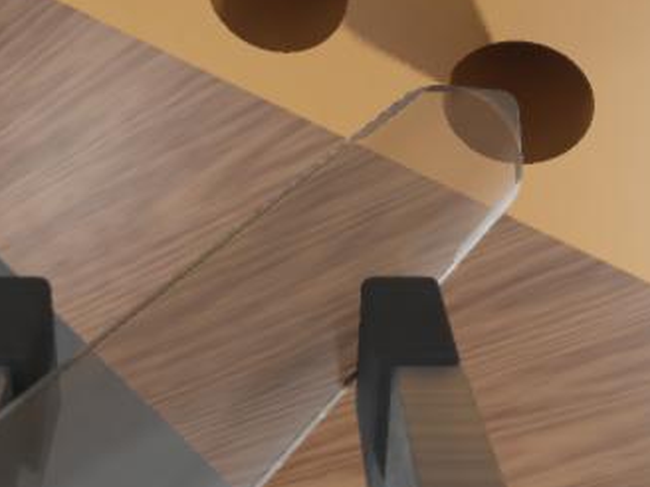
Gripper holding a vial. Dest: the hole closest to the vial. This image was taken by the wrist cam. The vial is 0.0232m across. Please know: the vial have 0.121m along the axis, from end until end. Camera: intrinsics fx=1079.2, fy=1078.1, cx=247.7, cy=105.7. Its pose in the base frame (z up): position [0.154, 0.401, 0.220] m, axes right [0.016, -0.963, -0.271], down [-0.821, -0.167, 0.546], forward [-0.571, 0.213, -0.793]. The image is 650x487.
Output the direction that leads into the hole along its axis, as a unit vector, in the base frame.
[0.00, 0.00, -1.00]
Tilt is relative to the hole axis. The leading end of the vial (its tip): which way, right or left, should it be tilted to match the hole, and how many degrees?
Left, 18°
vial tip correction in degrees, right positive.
-18
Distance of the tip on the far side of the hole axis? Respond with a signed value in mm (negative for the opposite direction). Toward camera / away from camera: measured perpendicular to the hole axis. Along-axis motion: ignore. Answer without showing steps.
0.1
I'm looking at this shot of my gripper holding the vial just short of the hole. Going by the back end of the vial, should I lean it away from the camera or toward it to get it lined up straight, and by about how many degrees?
Away from the camera, 8°
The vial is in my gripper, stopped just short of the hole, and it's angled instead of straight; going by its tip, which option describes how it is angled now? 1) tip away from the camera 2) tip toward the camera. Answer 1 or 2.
1
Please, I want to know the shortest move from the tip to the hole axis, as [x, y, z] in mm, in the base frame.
[0.2, -2.4, 0.0]
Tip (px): (502, 106)
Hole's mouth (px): (517, 104)
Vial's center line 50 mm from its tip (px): (357, 243)
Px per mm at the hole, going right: 6.1
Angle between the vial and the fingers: 34°
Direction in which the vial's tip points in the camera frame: [0.56, -0.36, 0.74]
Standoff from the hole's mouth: 1.1 mm
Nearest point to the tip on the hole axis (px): (516, 108)
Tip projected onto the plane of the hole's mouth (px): (502, 103)
